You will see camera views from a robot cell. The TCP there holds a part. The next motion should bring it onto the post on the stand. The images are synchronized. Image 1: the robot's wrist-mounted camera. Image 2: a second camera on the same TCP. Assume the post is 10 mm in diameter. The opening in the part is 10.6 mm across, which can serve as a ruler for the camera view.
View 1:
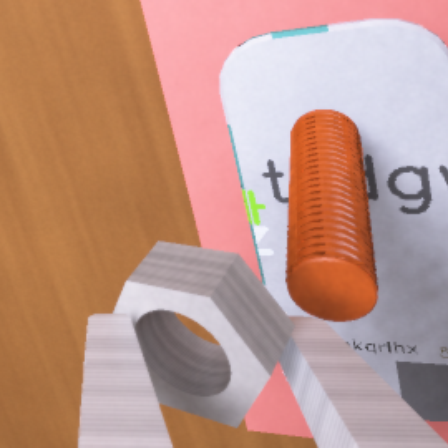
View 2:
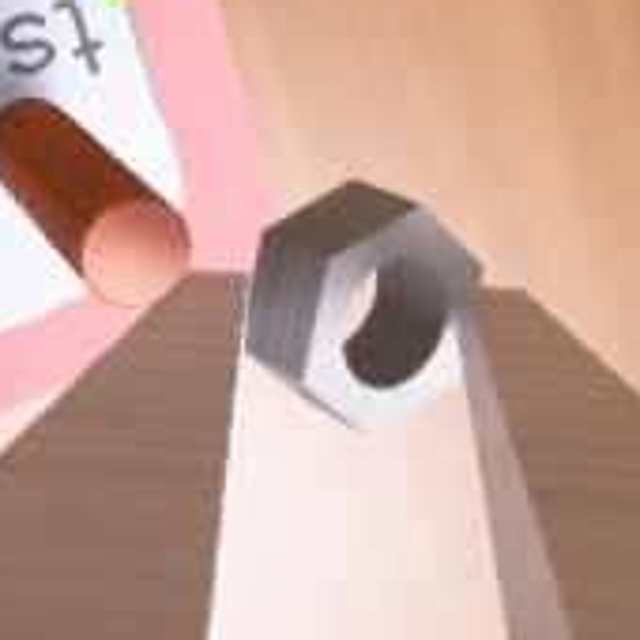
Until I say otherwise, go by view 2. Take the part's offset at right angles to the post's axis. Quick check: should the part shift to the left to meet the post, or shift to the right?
It should shift to the left.

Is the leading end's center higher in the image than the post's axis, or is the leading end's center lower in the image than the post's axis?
Lower

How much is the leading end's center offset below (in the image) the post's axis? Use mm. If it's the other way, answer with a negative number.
2
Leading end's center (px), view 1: [210, 306]
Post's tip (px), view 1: [331, 291]
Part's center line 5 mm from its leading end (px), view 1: [193, 333]
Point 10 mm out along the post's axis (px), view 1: [333, 354]
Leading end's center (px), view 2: [326, 290]
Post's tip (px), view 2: [136, 252]
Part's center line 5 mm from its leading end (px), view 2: [366, 309]
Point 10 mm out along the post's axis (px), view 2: [175, 292]
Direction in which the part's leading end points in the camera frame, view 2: [-0.58, -0.25, 0.78]
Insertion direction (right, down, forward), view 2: [-0.34, -0.27, 0.90]
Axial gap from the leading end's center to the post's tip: 9 mm
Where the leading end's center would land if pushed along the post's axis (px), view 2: [282, 254]
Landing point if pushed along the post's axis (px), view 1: [218, 254]

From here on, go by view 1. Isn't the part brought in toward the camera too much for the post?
Yes
